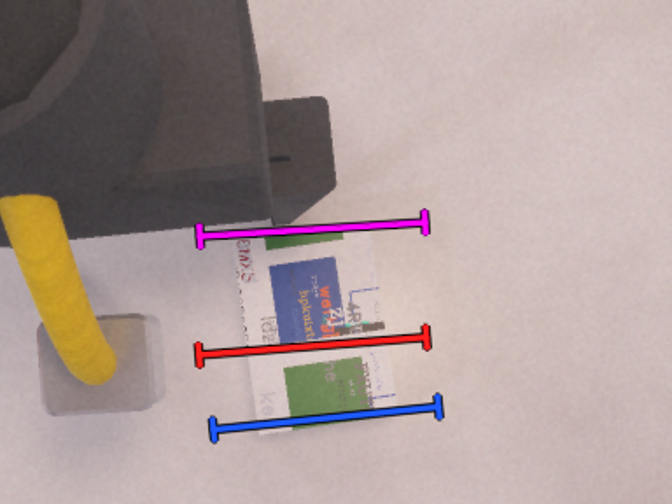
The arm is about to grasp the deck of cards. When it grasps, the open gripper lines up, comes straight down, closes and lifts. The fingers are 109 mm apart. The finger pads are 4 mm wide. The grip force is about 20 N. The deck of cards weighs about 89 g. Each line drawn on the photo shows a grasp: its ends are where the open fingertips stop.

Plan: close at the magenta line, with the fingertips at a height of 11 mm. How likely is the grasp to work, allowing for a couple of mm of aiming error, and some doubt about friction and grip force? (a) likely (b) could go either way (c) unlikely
c
